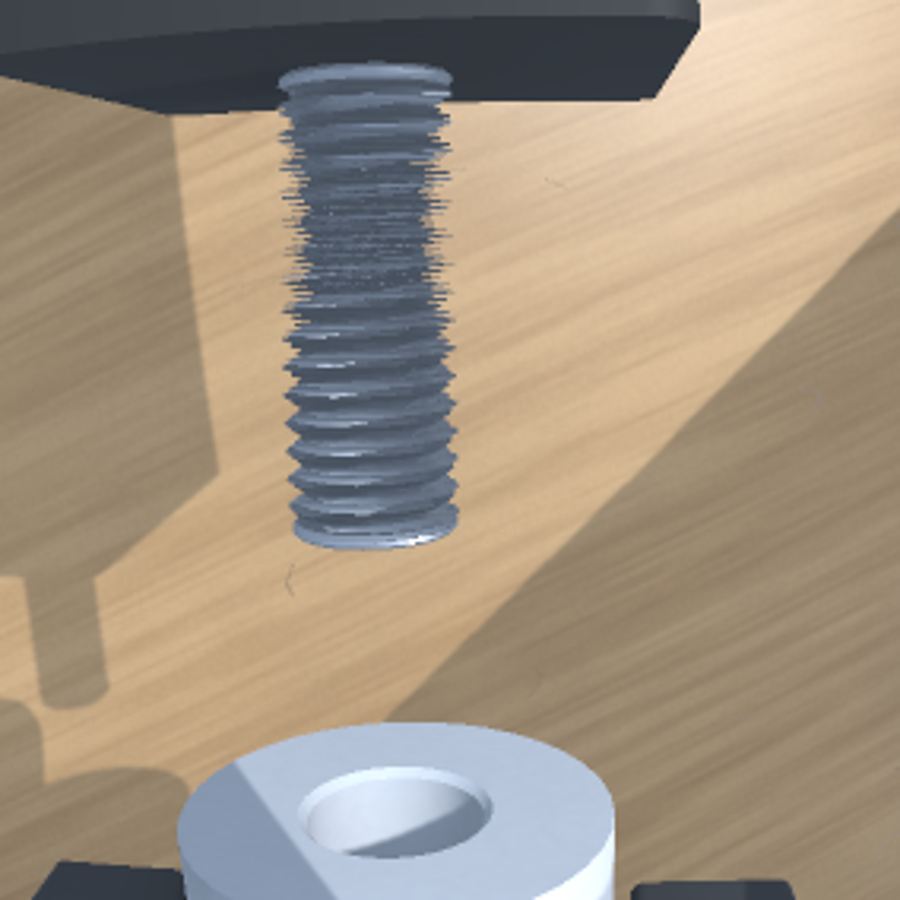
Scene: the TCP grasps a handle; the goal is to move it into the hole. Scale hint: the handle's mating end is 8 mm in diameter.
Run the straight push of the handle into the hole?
Yes. It's lined up and straight, so push it straight in.
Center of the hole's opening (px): [394, 809]
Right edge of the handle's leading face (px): [457, 526]
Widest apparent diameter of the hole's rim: 178 px
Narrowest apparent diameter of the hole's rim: 82 px
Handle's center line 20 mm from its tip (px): [365, 90]
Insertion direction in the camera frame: [0.00, 0.97, 0.24]
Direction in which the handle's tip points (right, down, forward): [0.00, 0.97, 0.24]
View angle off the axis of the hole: 62.3°
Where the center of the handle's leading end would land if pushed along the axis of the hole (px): [390, 806]
